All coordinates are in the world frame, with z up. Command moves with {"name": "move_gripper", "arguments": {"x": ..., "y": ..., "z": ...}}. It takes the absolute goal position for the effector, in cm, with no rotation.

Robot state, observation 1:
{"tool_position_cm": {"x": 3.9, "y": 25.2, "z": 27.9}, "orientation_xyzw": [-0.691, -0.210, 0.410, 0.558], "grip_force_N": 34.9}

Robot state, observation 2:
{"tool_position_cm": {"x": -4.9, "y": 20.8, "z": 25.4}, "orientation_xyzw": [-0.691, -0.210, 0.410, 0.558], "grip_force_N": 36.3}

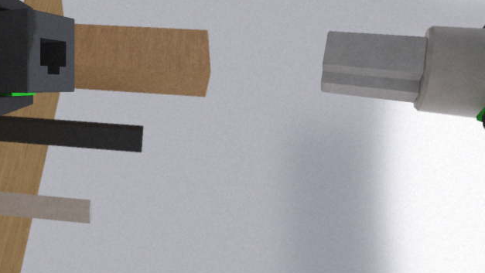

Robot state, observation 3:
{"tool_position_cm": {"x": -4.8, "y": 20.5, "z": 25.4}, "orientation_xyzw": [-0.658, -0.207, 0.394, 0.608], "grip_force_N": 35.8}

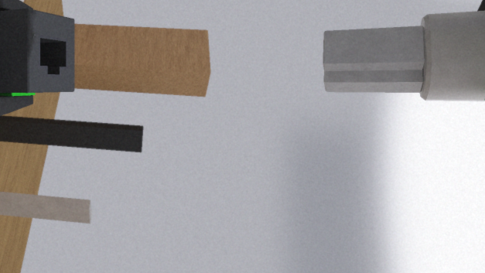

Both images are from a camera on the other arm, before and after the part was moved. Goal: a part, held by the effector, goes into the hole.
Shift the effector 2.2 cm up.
{"name": "move_gripper", "arguments": {"x": -4.8, "y": 20.5, "z": 27.6}}

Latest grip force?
35.8 N
